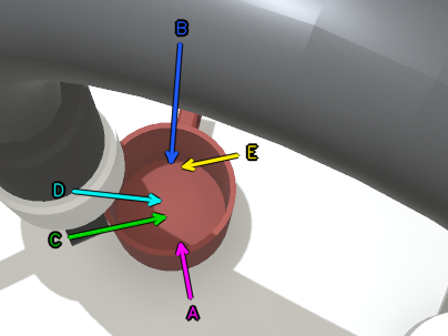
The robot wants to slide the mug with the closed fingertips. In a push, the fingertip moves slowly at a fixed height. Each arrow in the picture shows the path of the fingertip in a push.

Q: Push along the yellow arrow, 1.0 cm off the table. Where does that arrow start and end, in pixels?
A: From (237, 155) to (183, 166)

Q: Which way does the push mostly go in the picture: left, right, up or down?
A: left

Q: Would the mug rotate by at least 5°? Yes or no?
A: Yes
